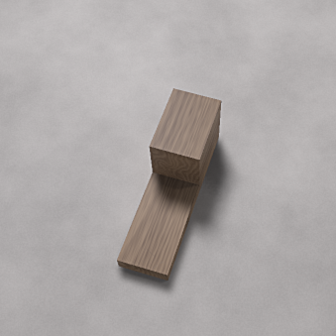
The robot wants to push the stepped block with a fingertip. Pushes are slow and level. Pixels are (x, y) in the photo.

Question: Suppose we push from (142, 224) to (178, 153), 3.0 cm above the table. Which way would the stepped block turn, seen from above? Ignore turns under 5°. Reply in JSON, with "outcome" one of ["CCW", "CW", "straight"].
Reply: {"outcome": "straight"}

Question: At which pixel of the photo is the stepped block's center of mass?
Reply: (180, 161)

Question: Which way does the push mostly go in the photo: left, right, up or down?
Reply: up
